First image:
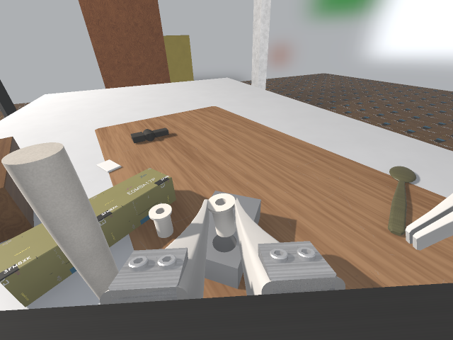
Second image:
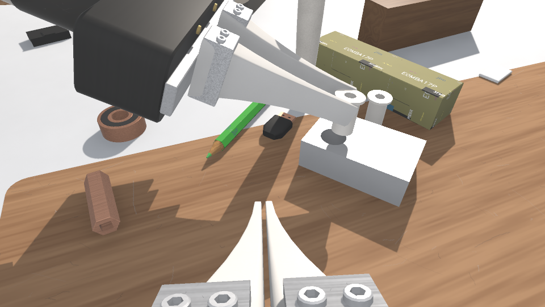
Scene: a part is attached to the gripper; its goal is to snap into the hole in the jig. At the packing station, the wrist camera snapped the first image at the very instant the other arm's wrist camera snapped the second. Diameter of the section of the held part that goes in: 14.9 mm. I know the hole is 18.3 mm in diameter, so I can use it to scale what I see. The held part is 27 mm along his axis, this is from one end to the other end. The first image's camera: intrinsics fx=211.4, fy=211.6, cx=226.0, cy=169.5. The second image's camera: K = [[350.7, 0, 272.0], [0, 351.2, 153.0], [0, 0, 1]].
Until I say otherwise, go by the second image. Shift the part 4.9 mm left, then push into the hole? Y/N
No. Tilt the part's tail end 2° left and 6° to the near side, pivoting on its tip. Then make that move, and push it straight in.
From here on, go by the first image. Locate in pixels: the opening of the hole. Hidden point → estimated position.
(224, 242)
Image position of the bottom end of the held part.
(225, 229)
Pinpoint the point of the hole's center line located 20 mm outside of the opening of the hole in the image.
(223, 222)
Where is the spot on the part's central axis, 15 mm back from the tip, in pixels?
(223, 214)
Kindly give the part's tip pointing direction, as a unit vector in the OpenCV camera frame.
[0.13, 0.87, 0.48]
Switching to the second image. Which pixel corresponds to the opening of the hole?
(333, 136)
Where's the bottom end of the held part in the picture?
(342, 129)
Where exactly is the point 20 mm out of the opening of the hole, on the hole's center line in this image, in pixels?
(337, 113)
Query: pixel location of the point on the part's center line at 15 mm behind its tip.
(346, 110)
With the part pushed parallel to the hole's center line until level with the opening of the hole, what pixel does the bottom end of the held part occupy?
(340, 138)
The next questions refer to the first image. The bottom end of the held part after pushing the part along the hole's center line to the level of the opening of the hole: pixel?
(226, 237)
